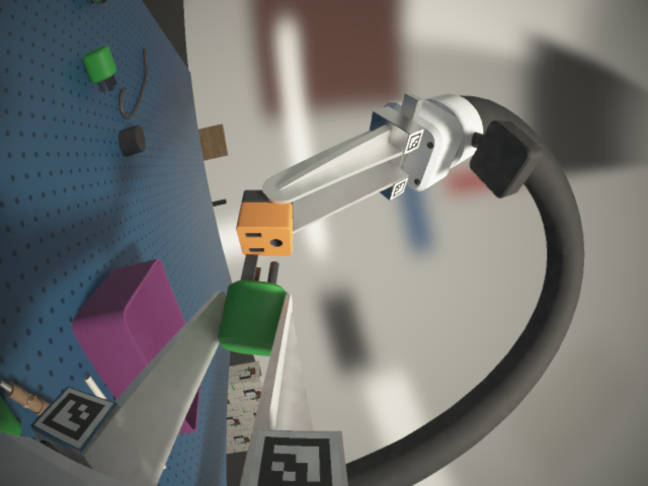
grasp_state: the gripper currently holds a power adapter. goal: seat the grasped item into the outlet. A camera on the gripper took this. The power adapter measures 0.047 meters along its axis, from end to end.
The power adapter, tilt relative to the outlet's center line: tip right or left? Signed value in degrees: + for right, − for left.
4

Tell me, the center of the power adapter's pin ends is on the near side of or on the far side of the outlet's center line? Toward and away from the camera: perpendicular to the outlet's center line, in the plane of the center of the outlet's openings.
Far side

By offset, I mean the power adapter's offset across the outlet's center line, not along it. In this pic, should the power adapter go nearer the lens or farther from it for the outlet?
Nearer

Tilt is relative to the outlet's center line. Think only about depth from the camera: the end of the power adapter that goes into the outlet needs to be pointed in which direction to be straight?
Away from the camera

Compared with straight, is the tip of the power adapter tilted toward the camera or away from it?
The tip is tilted 3° toward the camera.
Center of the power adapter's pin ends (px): (263, 262)
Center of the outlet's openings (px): (264, 242)
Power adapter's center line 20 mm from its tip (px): (257, 297)
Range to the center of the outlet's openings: 15.0 cm
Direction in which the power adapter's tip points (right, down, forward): [0.05, -0.82, 0.57]

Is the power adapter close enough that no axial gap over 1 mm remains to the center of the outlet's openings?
No
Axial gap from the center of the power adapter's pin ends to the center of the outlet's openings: 6.5 mm
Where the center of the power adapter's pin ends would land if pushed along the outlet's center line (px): (264, 251)
